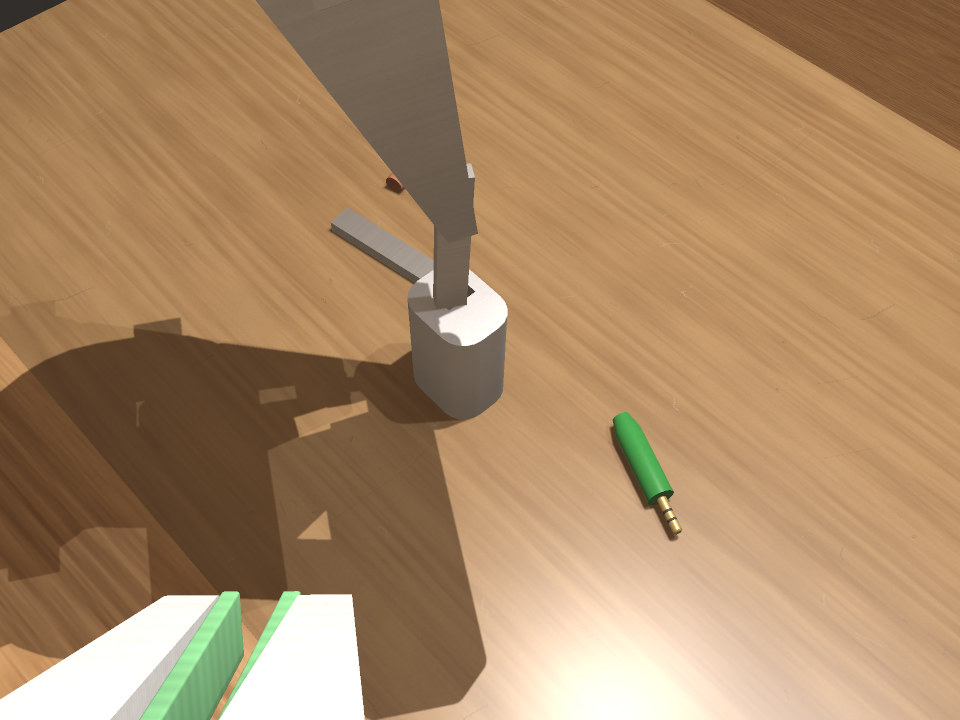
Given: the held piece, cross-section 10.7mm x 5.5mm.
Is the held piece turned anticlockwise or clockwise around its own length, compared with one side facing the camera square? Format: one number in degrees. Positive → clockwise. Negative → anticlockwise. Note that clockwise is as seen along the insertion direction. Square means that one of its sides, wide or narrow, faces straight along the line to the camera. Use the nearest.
-13

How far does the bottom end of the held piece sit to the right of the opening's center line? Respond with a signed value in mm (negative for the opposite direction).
-2.0

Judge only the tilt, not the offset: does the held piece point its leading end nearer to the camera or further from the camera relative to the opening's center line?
Further

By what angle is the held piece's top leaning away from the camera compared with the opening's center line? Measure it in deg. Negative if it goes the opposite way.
-2

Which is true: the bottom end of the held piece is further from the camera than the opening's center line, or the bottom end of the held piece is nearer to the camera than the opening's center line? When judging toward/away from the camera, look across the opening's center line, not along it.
Nearer

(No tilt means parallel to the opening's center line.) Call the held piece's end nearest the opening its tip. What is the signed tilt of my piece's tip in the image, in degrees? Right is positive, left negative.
-2°

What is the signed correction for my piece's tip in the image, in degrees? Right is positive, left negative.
2°

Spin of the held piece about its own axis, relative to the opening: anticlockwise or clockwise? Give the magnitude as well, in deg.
Clockwise, 30°

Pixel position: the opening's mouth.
(455, 294)

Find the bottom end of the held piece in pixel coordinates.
(449, 300)

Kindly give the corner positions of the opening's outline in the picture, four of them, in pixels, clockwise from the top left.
(435, 298), (462, 279), (475, 291), (449, 310)

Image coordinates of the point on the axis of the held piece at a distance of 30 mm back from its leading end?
(452, 246)

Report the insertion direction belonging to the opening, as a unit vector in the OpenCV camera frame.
[-0.01, 0.56, 0.83]

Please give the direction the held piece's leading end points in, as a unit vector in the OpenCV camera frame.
[-0.05, 0.52, 0.85]

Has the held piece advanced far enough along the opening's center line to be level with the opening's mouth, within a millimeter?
Yes

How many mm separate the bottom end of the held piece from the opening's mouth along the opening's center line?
0.4 mm

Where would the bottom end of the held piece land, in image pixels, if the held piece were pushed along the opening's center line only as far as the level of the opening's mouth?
(449, 301)

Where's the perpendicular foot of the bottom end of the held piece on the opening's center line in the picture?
(455, 294)
